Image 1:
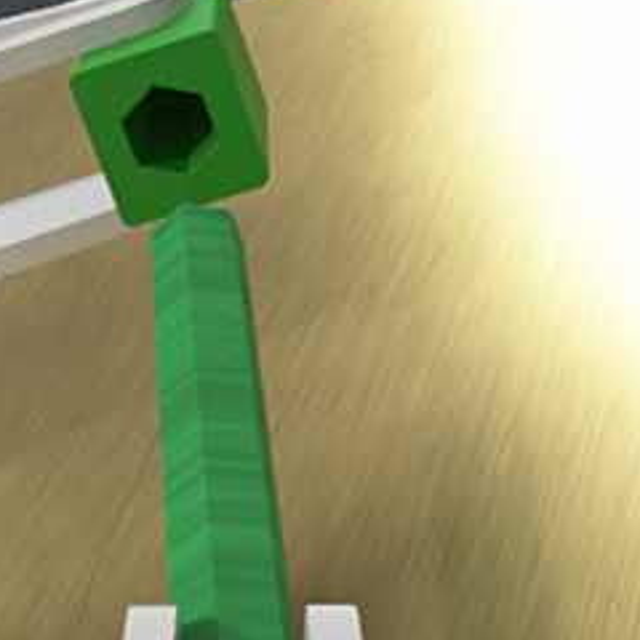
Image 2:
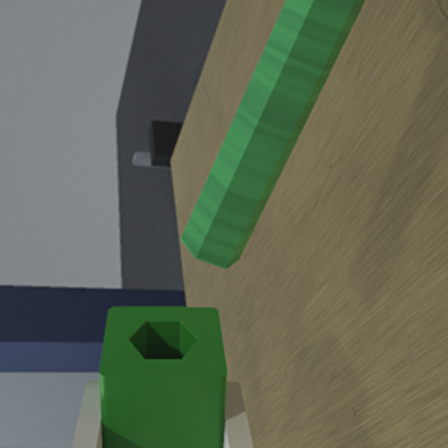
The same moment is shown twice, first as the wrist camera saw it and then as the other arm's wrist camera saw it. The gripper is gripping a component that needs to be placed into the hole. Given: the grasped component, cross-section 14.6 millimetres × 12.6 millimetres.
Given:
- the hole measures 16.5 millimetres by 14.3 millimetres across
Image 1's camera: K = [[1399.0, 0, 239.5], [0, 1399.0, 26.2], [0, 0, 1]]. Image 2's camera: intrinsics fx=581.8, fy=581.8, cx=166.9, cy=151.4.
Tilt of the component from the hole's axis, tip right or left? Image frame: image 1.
Left
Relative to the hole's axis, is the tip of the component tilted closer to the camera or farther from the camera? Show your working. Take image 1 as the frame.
Tip at [197, 237]
50 mm back along its center line: [223, 517]
If it were straight, that would be at [179, 405]
The difference has a component of 119.8 px farther from the camera
At about 7.51 px/mm, that's 119.8 / 7.51 = 16.0 mm
Its back end leans asin(16.0 / 50) = 19° that way, so its tip points closer to the camera
Answer: Closer
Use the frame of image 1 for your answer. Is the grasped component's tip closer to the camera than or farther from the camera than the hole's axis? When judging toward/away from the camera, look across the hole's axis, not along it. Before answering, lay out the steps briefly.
Image 1: tip at [197, 237], hole at [170, 130]
Image 2: tip at [209, 249], hole at [163, 338]
Let g be the gap along the axis, d the offset away from image 1's camera, and s the offset to the right in image 1
s ≈ 6.7 mm
In image 1 it looks 15.1 mm out along the axis: 0.32 g + 0.95 d - 0.04 s = 15.1
In image 2 it looks 19.5 mm out along the axis: 0.79 g - 0.28 d + 0.54 s = 19.5
Solving: g = 23.1 mm, d = 8.4 mm
Answer: Farther
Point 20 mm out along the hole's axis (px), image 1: [162, 172]
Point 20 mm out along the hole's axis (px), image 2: [163, 265]
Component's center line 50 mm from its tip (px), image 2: [303, 47]
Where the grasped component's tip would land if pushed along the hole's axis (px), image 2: [206, 333]
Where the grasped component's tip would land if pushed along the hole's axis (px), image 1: [203, 184]
